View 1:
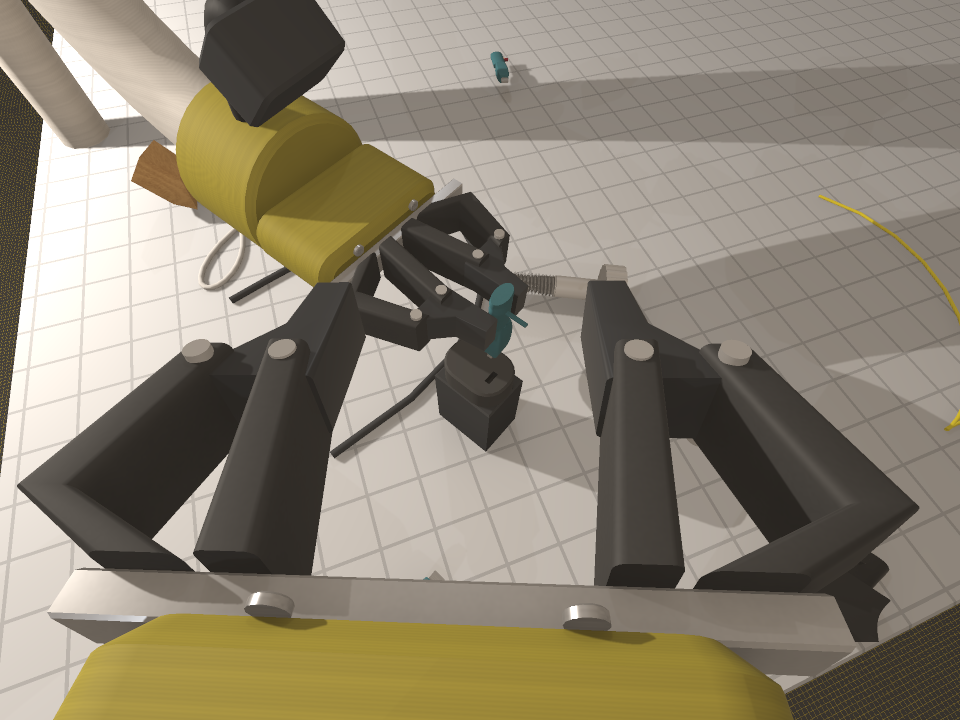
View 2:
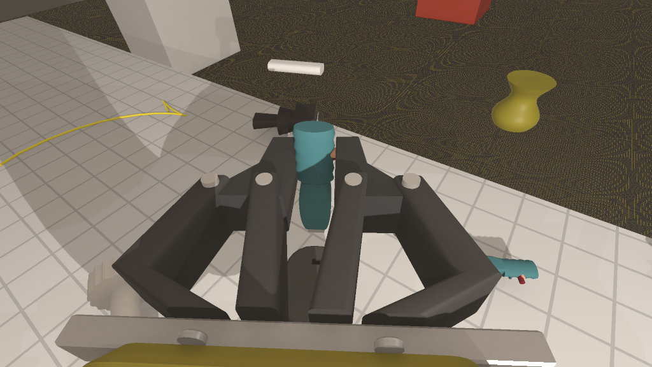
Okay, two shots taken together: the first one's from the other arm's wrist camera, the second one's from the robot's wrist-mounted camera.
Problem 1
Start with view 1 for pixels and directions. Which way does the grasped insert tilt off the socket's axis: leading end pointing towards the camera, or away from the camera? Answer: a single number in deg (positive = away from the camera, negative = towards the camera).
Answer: 4

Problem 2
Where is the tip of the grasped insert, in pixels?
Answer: [493, 352]

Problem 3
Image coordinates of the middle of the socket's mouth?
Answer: [491, 377]

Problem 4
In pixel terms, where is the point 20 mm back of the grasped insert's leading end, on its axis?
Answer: [496, 332]

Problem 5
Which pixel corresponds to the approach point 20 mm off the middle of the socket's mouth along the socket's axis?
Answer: [493, 358]

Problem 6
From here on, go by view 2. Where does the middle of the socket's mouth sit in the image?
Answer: [319, 261]

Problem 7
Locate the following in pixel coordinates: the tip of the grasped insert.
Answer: [316, 230]

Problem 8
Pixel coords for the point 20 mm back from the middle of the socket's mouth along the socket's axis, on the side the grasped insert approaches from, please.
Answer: [317, 237]

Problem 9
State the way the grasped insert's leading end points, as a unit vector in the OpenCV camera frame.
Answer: [0.00, 0.74, 0.67]

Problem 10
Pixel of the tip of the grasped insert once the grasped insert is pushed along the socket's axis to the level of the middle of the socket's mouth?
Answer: [319, 262]

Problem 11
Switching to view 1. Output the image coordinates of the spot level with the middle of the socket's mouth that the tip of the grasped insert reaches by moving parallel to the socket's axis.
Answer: [491, 377]
